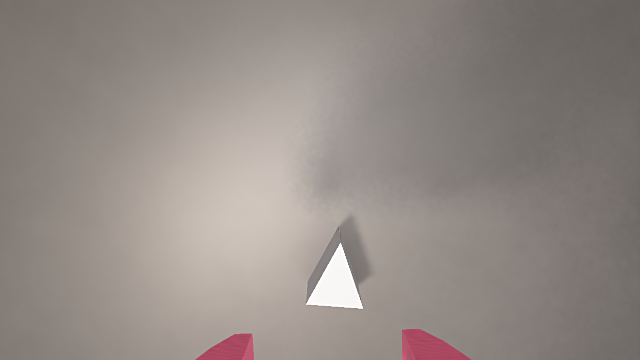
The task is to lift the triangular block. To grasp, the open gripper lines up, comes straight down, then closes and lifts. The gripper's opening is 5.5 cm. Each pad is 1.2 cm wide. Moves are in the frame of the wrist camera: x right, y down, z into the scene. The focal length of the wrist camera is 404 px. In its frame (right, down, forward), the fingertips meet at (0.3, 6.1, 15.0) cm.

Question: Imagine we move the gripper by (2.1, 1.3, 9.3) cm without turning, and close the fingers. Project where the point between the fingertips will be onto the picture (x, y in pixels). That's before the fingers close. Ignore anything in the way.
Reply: (359, 302)

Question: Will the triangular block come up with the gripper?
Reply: No

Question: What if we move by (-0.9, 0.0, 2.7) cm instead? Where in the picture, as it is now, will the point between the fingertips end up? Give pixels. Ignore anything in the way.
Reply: (306, 319)

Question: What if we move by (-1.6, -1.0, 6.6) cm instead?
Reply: (295, 275)

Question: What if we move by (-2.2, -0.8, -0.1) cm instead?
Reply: (267, 323)

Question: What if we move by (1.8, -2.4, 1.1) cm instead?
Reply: (371, 272)
